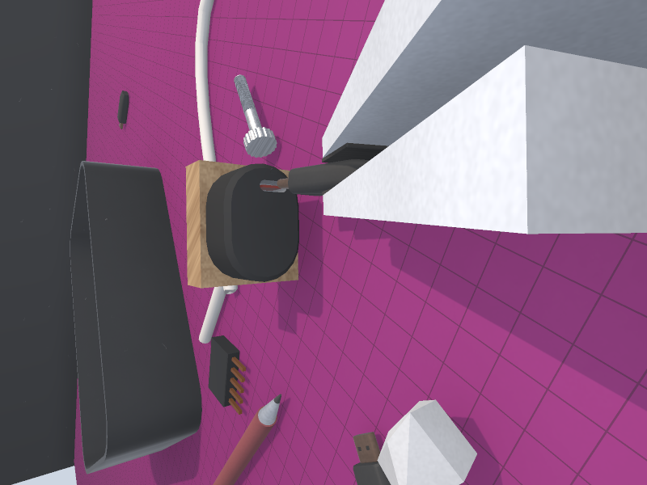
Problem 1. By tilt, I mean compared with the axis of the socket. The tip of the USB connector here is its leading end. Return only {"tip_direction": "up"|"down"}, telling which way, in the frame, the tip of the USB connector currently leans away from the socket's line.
{"tip_direction": "up"}
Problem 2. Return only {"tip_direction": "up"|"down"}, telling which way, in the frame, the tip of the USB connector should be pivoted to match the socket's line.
{"tip_direction": "down"}
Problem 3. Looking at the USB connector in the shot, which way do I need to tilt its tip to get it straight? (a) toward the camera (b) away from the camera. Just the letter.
b
